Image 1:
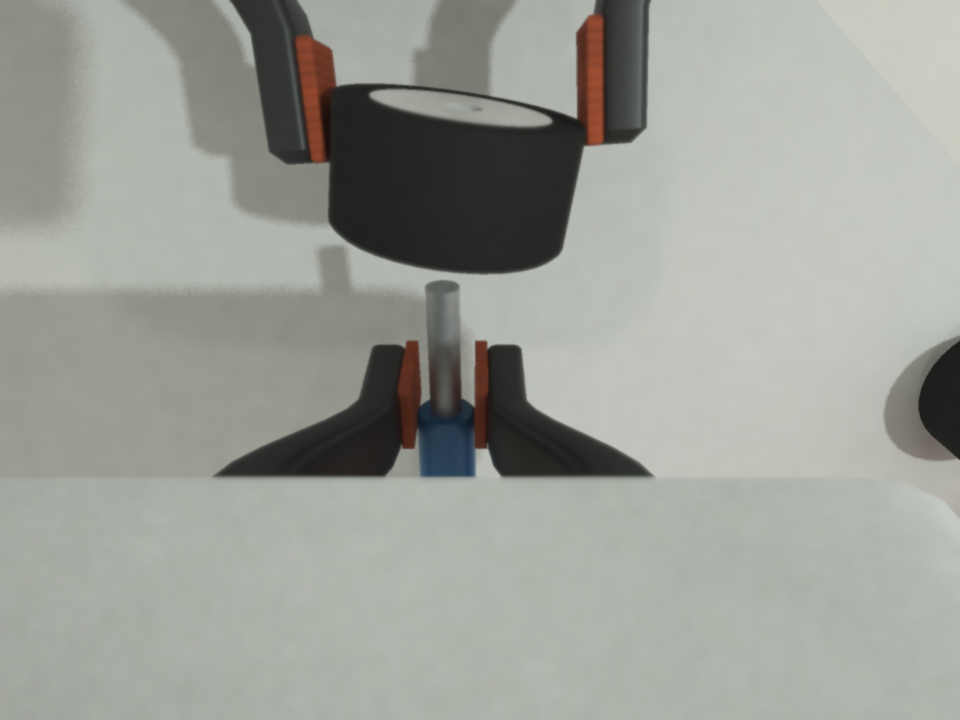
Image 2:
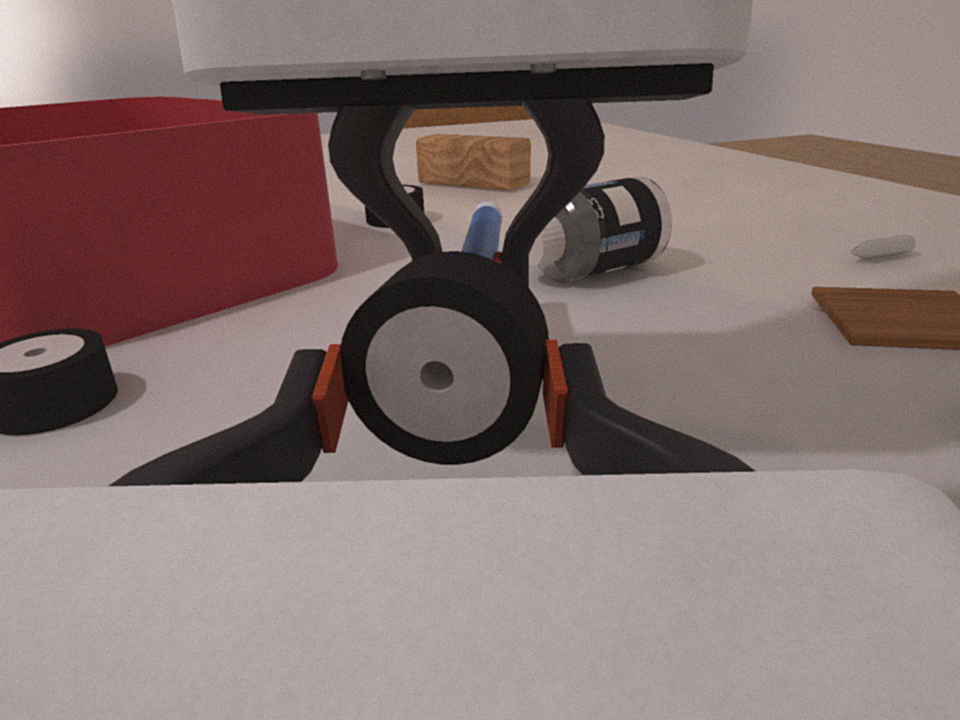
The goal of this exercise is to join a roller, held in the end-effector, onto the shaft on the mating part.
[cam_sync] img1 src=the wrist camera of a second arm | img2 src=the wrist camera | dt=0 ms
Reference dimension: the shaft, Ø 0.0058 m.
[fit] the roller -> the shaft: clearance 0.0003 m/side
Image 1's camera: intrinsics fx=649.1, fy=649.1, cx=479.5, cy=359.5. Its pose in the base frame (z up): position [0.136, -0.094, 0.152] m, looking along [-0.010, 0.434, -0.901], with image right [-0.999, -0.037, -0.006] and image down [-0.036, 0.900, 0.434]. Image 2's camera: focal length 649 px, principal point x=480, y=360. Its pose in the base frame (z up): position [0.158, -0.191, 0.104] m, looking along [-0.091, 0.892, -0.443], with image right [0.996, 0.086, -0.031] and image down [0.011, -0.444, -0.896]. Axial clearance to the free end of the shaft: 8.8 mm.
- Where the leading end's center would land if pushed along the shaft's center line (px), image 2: x=462, y=324
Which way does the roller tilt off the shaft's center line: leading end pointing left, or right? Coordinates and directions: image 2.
Right
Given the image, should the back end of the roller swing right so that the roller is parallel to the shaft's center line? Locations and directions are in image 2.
Yes
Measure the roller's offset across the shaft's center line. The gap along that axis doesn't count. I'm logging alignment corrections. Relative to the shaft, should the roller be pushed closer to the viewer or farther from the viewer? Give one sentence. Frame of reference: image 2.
It should be pushed closer to the viewer.
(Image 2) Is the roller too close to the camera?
No.
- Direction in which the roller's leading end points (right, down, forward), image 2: [0.19, -0.40, 0.90]
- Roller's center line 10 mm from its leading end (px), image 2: x=448, y=357
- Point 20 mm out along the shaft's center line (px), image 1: x=438, y=164
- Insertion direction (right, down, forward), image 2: [0.05, -0.39, 0.92]
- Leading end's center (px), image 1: x=447, y=231
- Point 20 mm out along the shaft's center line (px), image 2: x=459, y=348
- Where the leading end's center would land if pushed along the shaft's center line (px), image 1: x=448, y=281
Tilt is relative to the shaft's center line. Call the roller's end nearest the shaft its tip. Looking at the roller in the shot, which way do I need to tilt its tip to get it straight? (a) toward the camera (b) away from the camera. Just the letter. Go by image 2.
b
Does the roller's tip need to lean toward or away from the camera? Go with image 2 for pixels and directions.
It needs to lean away from the camera.
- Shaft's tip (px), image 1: x=442, y=286
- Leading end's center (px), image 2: x=459, y=338
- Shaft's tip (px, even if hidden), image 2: x=466, y=315
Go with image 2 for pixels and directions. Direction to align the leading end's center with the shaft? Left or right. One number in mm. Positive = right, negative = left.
0.4
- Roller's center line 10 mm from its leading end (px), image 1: x=454, y=169
